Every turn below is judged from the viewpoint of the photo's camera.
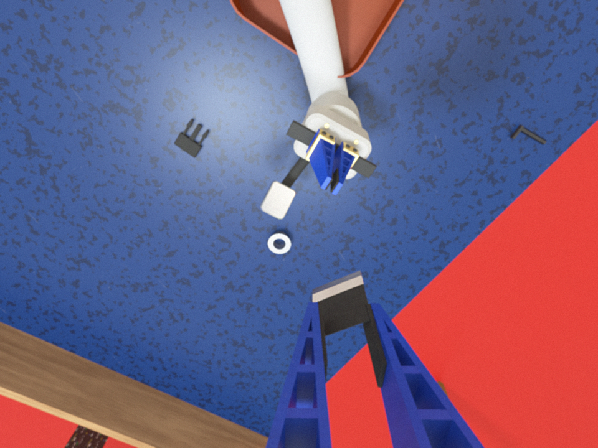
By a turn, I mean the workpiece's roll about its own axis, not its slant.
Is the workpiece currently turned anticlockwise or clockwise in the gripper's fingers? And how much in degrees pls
anticlockwise, 29°
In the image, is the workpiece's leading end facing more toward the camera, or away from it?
away
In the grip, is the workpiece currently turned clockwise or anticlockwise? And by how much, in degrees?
anticlockwise, 29°
